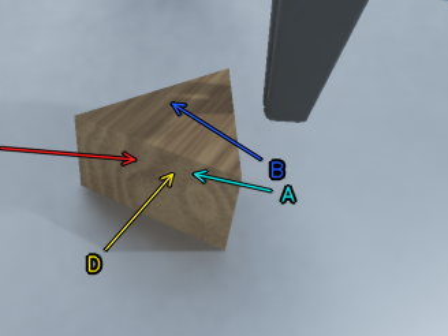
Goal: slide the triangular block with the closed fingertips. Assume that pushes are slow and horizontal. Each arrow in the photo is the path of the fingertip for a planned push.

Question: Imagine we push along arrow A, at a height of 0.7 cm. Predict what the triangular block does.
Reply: It slides along with almost no turn.
